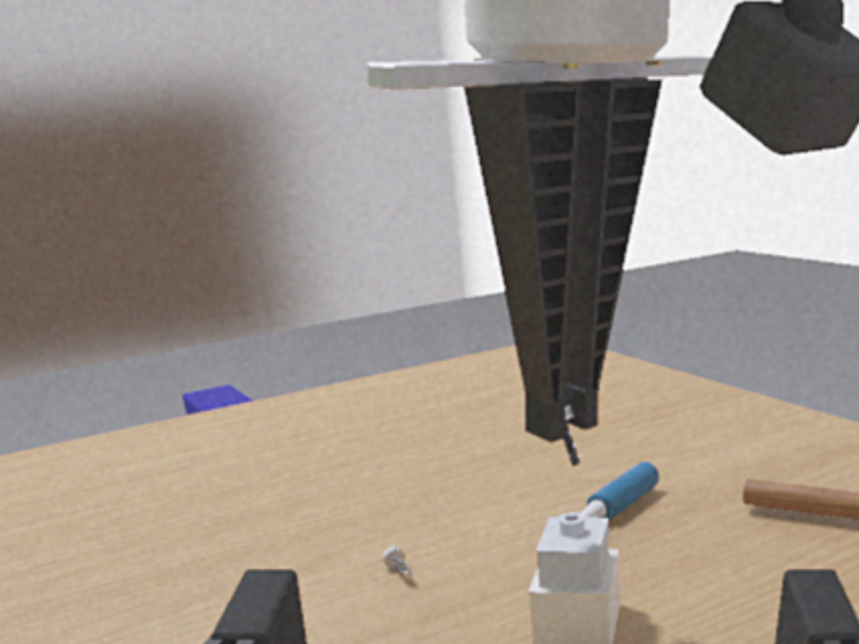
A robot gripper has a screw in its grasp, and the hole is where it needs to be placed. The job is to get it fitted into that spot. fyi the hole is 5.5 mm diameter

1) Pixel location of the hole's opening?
[571, 518]

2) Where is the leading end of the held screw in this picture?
[576, 464]

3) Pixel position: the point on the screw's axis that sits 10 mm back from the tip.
[567, 438]

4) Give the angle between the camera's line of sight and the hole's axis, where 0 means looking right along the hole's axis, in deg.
66

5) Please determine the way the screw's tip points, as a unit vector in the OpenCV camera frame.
[0.32, 0.93, 0.20]

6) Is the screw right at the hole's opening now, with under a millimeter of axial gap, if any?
no

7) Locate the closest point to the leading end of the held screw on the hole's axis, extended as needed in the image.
[568, 467]

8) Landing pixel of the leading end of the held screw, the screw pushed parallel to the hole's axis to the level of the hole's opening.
[579, 515]

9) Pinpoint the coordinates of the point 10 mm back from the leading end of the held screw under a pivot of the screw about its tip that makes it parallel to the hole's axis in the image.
[575, 438]

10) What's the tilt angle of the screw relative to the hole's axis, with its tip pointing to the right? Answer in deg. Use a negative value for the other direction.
16

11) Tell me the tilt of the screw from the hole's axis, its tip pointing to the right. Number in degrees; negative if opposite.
16

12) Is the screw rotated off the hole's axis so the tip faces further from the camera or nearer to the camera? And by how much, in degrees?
Hard to tell from this view: somewhere between 20° nearer and 13° further. I'd look again from closer, or from another side.
